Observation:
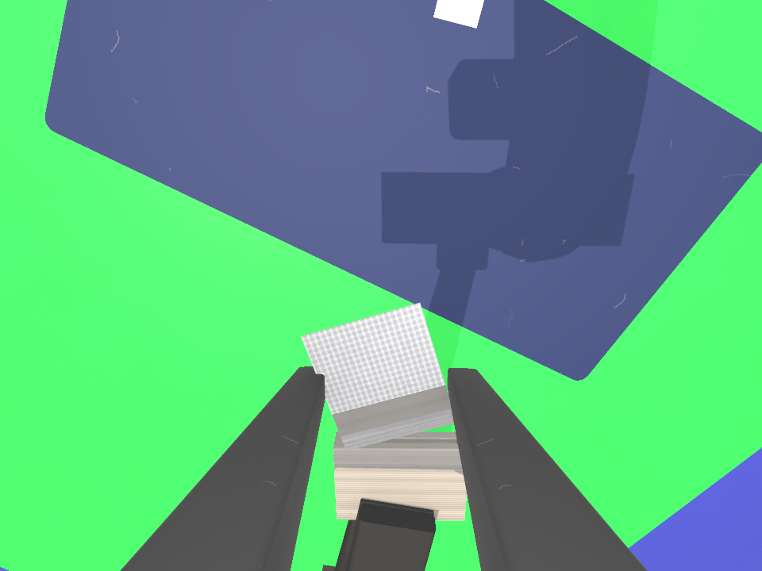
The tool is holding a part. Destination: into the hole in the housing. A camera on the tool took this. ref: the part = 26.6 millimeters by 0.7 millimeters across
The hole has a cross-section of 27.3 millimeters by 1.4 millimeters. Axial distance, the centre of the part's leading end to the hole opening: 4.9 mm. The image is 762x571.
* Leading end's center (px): (400, 436)
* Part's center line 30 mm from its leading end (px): (359, 320)
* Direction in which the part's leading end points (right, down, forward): [0.30, 0.91, 0.28]
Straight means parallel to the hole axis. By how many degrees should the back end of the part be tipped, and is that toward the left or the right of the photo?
17°, toward the right.
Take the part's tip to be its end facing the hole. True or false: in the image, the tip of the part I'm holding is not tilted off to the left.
True
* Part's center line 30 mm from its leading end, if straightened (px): (402, 318)
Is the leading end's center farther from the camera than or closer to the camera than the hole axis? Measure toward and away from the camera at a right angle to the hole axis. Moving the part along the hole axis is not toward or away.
Closer
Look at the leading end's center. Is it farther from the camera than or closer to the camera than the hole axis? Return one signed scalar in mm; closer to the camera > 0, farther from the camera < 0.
4.6
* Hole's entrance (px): (401, 439)
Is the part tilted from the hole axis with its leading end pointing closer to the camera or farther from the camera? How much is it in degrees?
Closer, 4°
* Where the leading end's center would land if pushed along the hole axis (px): (400, 453)
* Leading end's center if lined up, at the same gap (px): (401, 423)
